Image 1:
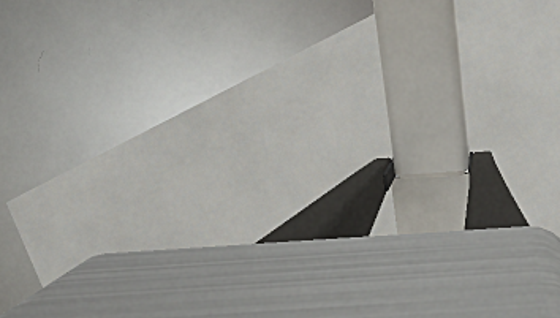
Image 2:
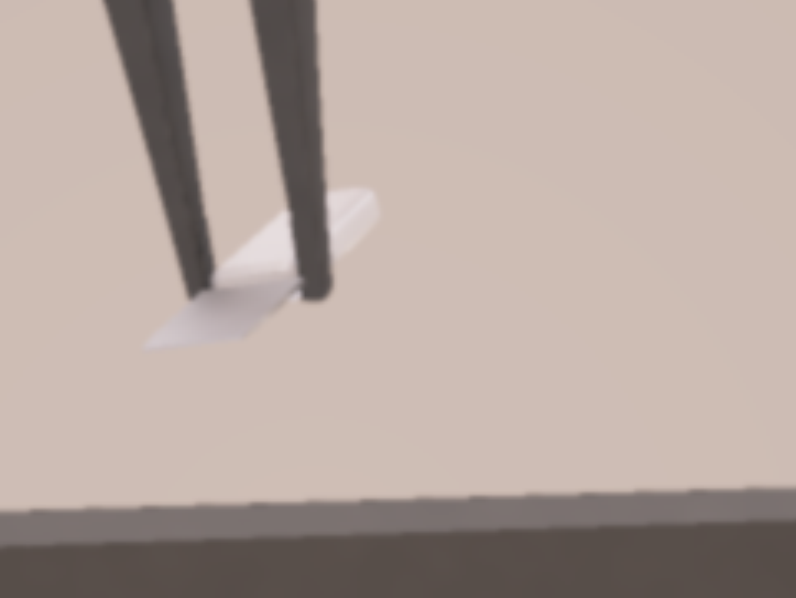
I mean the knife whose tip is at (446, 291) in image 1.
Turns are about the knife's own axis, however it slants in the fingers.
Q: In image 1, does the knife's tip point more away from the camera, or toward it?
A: away
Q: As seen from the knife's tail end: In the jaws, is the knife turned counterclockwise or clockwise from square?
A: clockwise
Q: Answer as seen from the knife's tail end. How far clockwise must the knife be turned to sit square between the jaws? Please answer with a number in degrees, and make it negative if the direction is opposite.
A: -5.6
